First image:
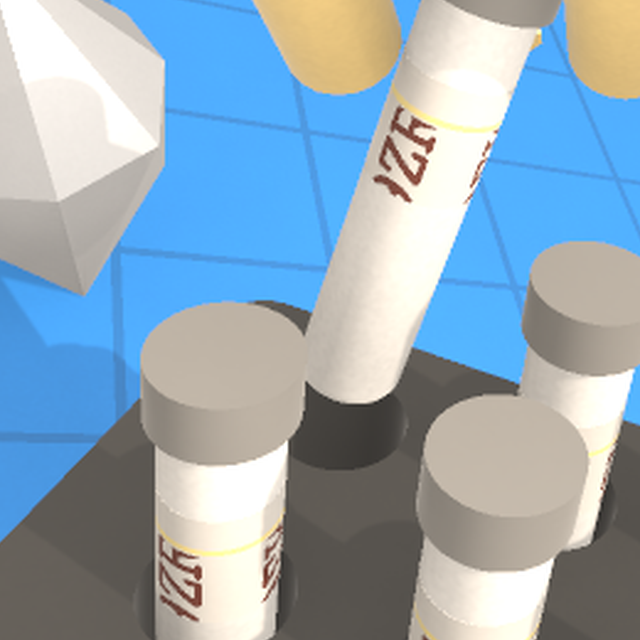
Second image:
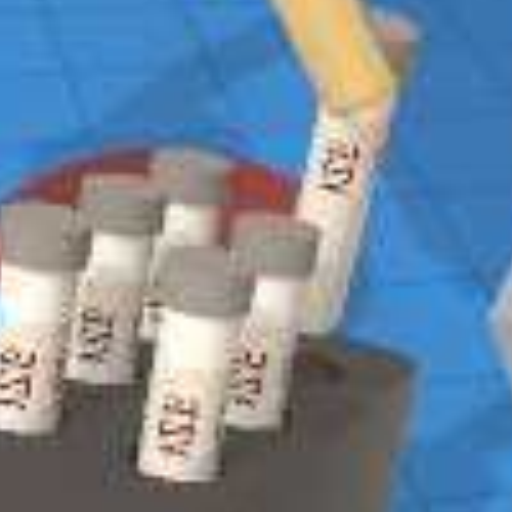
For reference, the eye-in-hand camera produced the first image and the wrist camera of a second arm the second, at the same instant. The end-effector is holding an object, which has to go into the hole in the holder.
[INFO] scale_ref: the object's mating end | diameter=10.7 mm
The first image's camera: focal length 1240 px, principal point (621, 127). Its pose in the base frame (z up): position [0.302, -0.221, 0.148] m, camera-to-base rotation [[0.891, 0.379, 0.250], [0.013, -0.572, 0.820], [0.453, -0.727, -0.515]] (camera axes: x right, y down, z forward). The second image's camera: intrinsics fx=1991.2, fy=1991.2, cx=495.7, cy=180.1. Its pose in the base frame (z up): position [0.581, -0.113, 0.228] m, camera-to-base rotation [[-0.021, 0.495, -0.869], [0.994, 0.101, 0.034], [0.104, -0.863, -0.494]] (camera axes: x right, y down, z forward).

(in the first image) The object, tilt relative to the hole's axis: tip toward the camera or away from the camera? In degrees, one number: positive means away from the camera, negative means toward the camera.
-2
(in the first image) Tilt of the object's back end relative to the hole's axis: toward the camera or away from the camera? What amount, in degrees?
away, 2°
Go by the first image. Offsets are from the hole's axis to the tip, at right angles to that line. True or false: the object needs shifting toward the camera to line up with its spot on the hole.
False
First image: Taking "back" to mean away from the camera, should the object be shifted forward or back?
back
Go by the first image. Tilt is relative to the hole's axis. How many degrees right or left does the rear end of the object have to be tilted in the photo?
12° left.
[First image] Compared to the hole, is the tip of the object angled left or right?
Left.
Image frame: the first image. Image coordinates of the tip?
(346, 371)
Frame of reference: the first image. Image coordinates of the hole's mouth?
(340, 421)
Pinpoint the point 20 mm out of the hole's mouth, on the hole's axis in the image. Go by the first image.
(355, 275)
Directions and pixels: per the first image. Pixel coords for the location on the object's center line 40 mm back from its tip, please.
(469, 42)
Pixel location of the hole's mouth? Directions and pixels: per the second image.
(304, 367)
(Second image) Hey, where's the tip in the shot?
(305, 318)
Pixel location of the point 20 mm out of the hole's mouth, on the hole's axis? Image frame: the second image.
(325, 248)
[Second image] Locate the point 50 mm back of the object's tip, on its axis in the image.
(375, 31)
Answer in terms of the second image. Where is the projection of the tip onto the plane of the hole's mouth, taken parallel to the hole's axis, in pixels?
(297, 366)
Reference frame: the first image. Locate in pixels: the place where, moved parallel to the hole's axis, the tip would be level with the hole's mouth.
(341, 428)
